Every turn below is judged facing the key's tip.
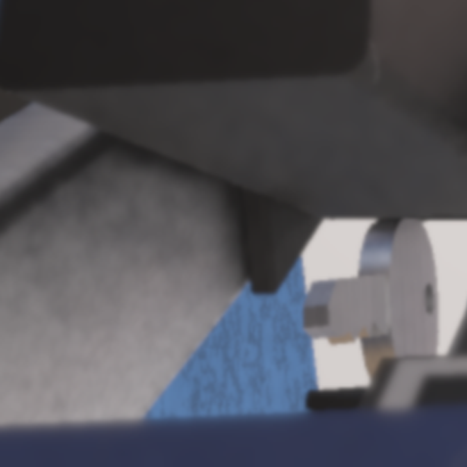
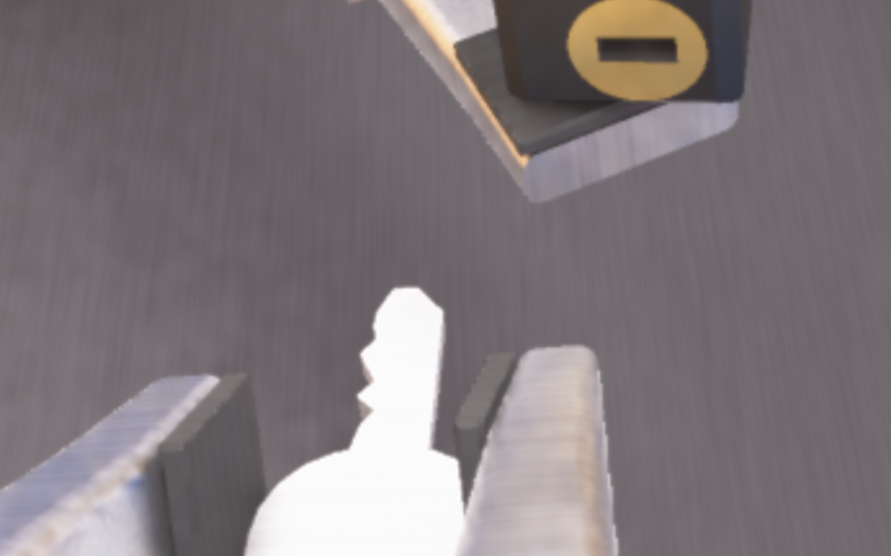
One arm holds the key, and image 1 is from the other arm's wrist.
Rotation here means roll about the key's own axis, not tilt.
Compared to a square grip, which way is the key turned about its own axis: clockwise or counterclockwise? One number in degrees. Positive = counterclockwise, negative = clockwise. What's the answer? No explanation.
6
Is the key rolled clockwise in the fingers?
no
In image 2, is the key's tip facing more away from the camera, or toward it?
away
